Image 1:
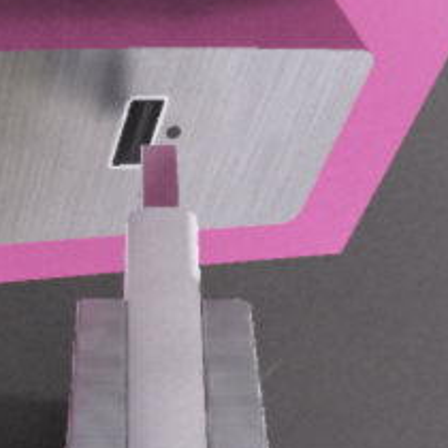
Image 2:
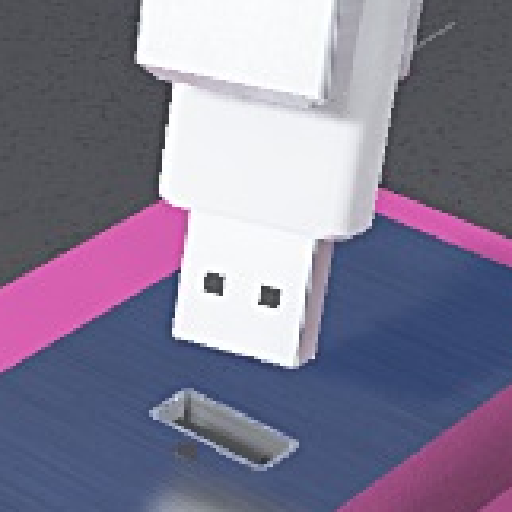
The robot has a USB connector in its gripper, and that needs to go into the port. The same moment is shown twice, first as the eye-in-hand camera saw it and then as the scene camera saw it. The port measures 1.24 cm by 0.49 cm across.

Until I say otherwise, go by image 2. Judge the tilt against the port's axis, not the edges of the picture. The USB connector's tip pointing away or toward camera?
toward

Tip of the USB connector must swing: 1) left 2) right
2

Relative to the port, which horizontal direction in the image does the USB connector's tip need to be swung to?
Right

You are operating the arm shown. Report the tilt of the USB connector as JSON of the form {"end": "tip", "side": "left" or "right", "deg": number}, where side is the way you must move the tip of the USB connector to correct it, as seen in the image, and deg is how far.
{"end": "tip", "side": "right", "deg": 4}

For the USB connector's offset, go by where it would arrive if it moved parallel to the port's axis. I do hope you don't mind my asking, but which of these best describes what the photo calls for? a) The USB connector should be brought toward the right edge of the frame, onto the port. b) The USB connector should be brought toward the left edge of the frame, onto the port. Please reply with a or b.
b
